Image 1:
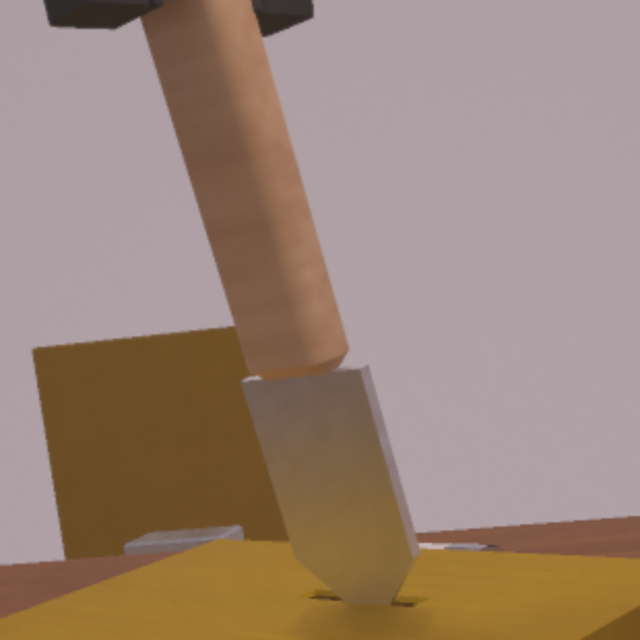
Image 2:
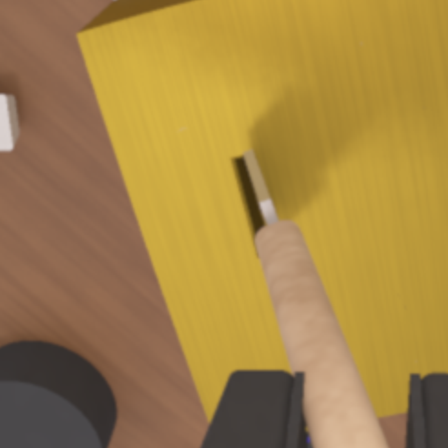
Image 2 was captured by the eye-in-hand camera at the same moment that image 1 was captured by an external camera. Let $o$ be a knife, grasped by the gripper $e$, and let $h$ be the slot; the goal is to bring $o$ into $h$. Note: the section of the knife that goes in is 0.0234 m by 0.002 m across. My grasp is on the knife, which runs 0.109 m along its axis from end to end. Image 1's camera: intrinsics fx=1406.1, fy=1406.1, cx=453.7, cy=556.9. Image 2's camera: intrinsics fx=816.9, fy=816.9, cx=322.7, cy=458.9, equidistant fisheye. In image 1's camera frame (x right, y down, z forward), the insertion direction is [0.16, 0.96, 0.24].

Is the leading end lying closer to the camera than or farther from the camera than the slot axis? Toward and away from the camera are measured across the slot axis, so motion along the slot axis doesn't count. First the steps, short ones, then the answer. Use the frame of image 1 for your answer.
Image 1: leading end at (370, 603), slot at (360, 597)
Image 2: leading end at (260, 186), slot at (253, 207)
Let g be the gap along the axis, d the offset away from image 1's camera, and s the offset to the right in image 1
s ≈ 1.3 mm
In image 1 it looks -1.1 mm out along the axis: 0.97 g + 0.26 d = -1.1
In image 2 it looks -4.8 mm out along the axis: 0.4 g + 0.81 d - 0.43 s = -4.8
Solving: g = 0.3 mm, d = -5.4 mm
Final answer: closer
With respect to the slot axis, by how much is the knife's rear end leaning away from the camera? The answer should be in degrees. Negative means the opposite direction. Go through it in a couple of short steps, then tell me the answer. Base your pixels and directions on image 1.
If it were straight, the knife would be seen about 75° from end-on
It's seen about 70° from end-on
Its rear end leans 75 - 70 = 5° closer to the camera, so its leading end points farther from the camera
Final answer: -5
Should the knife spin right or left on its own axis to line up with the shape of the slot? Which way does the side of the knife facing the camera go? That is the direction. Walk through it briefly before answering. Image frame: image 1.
Across its leading end, its midline runs from (349, 602) to (391, 603)
Matched to the slot, that would run from (351, 601) to (389, 604)
So it's rolled about 5° right
Final answer: left
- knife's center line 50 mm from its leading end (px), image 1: (277, 287)
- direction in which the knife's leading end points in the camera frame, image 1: [0.25, 0.91, 0.33]
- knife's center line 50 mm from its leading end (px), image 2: (296, 288)
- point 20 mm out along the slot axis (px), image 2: (251, 246)
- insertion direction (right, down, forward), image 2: [-0.06, -0.66, 0.75]
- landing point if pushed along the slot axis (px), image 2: (260, 186)
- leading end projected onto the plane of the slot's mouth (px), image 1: (370, 604)
